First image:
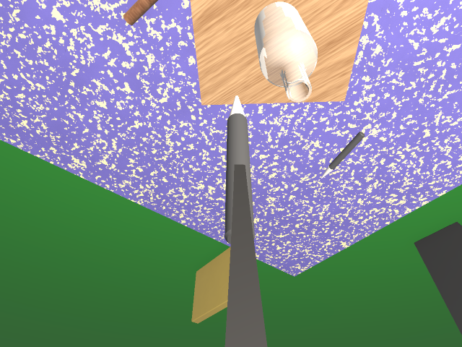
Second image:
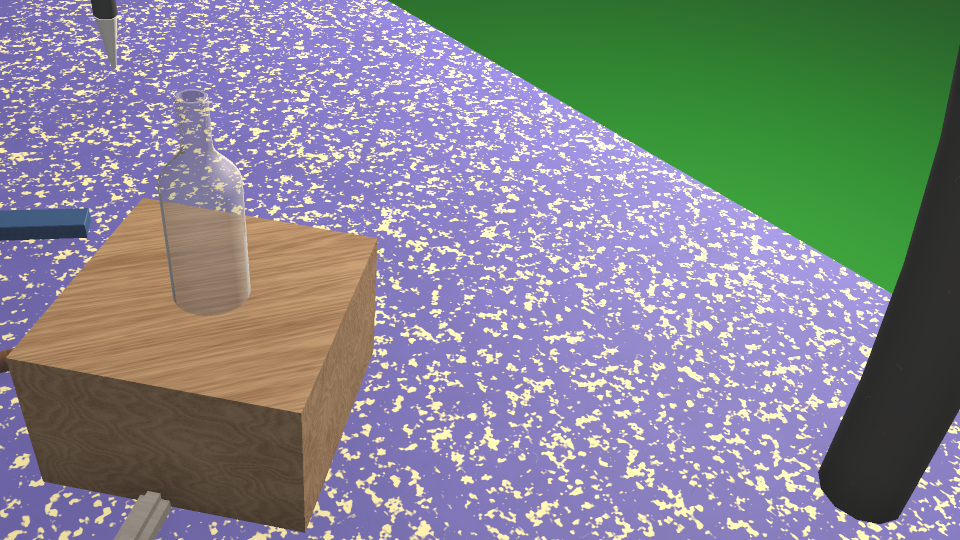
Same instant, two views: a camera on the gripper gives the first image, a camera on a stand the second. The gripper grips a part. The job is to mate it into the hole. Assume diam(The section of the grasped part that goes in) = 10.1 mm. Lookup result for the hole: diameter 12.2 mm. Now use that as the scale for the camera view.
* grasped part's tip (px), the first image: [236, 97]
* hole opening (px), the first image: [299, 91]
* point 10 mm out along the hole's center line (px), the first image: [301, 99]
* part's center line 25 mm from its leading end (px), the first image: [237, 119]
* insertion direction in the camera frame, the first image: [0.00, -0.67, 0.74]
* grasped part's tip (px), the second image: [114, 67]
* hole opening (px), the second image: [191, 96]
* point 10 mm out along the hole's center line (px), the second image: [189, 77]
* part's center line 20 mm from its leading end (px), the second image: [107, 29]
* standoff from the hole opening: 7.7 mm
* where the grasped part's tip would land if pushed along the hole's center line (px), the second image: [116, 82]
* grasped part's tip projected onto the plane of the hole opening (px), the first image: [236, 91]
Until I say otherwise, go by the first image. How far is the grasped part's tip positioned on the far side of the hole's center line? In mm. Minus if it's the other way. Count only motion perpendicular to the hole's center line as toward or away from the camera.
-9.5
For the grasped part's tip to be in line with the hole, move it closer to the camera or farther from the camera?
farther
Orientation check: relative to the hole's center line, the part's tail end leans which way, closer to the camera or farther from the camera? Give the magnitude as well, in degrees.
0°
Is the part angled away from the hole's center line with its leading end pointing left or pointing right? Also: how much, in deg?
0°
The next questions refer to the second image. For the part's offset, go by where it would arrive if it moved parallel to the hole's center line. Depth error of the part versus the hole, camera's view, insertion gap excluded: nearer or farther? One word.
farther
